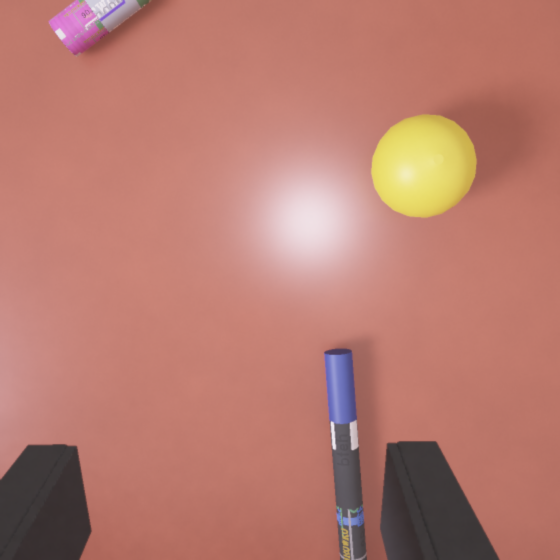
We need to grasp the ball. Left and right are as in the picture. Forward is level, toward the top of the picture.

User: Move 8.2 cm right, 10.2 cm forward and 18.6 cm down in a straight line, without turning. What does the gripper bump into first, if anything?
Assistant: The ball
